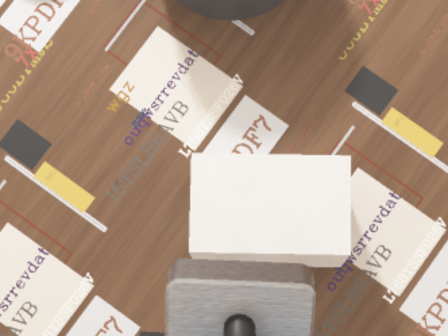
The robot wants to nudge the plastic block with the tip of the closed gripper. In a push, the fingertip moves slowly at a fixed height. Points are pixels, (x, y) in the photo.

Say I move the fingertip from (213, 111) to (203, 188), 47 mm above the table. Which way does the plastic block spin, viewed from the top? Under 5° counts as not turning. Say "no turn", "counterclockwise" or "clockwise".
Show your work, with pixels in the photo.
In the photo, it goes mostly down.
The center of mass is at (269, 212).
The push's line passes left of the center of mass.
Pushing down, left of the center of mass, turns it counterclockwise.
Answer: counterclockwise
